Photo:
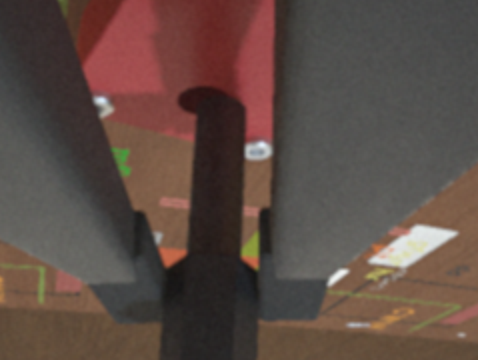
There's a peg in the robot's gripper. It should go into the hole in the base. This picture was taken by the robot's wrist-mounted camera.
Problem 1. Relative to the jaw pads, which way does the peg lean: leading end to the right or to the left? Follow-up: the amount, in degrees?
3° right

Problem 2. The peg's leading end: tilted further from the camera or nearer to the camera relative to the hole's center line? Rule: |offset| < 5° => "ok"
ok

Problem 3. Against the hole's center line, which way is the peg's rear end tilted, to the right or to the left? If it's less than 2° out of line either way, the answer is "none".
Left

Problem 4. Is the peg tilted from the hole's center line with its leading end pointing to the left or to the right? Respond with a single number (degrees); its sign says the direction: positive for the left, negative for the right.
-3

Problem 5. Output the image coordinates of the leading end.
(221, 106)

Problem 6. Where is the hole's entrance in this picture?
(203, 101)

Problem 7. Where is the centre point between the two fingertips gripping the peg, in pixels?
(215, 301)

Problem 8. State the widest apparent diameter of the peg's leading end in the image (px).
39

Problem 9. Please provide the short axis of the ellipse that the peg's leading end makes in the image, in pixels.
22

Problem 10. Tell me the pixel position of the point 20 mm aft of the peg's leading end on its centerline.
(216, 207)

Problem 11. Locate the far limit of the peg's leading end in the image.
(221, 116)

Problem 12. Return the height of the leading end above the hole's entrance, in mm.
0.3

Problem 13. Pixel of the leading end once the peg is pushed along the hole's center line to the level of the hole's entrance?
(221, 104)
